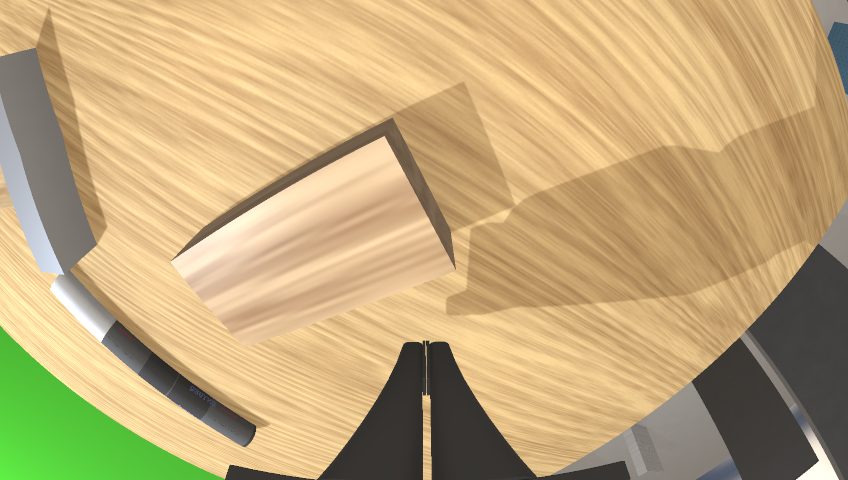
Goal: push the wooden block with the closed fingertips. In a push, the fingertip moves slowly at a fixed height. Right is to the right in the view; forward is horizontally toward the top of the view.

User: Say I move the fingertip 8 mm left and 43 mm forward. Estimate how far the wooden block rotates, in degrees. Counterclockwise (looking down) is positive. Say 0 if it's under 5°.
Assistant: 24

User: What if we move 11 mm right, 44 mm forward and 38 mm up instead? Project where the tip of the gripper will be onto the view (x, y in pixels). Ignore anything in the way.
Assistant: [489, 338]

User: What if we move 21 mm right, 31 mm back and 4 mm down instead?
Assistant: [477, 391]

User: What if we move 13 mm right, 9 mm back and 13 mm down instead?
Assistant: [459, 338]

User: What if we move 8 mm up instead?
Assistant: [424, 367]

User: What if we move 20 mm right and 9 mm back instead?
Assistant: [482, 364]
